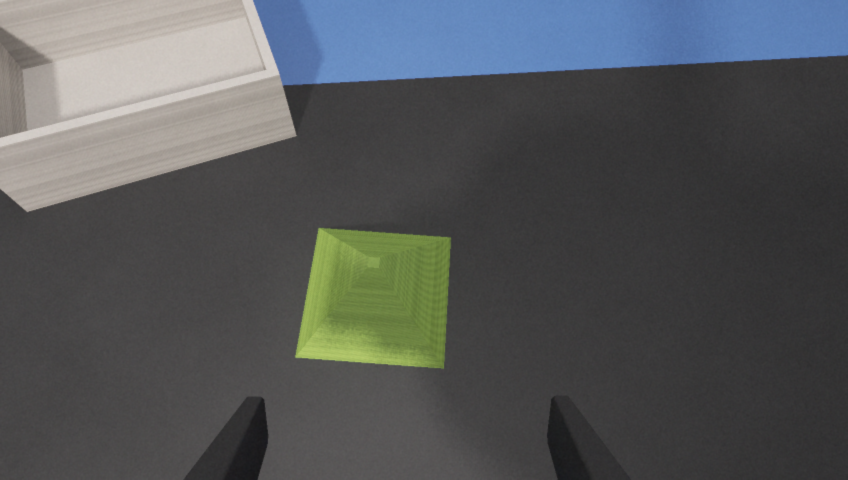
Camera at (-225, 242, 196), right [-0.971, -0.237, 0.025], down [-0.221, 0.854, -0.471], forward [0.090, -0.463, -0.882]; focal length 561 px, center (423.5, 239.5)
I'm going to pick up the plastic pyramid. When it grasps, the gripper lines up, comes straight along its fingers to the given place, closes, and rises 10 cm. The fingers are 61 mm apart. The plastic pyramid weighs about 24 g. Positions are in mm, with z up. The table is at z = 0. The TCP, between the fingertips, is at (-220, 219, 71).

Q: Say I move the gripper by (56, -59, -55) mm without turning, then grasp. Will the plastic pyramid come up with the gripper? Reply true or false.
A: false

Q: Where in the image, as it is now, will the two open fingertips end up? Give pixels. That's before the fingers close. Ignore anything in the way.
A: (213, 244) and (384, 244)

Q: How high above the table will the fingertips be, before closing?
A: 16 mm
